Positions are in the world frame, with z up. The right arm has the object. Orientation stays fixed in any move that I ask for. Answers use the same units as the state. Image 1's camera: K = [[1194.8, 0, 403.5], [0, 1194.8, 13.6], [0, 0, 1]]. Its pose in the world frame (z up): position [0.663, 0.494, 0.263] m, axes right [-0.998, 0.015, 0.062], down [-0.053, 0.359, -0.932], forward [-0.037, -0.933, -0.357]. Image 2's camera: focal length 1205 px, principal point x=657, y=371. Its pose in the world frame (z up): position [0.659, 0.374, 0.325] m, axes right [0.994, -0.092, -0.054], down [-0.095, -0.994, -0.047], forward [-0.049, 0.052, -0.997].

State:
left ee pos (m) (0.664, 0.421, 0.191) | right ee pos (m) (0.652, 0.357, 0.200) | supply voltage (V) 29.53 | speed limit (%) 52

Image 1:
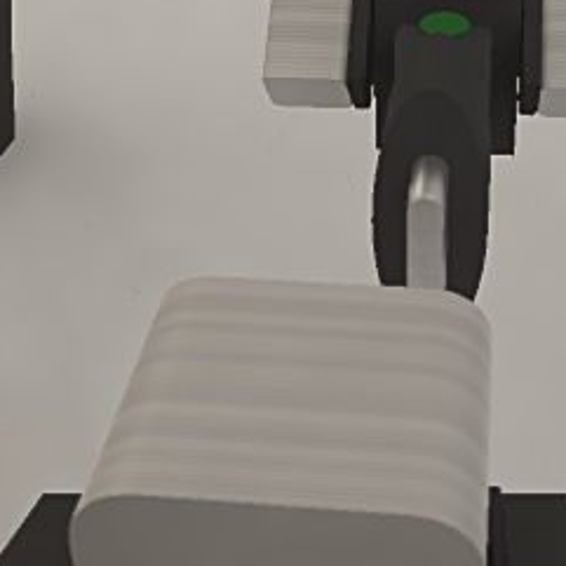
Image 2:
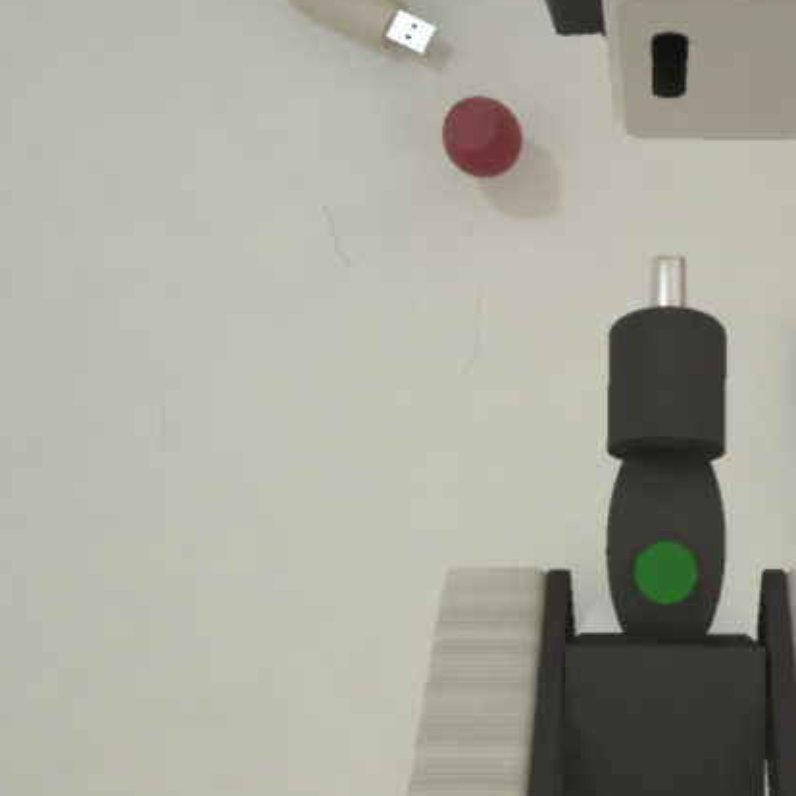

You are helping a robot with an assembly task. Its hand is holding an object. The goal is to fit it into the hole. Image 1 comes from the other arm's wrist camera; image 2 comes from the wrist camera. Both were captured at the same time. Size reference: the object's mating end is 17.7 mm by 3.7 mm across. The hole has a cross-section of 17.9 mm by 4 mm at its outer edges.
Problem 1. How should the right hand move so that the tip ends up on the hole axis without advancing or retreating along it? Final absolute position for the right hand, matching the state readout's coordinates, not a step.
(0.652, 0.357, 0.200)
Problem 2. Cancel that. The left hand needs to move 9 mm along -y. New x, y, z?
(0.664, 0.412, 0.191)
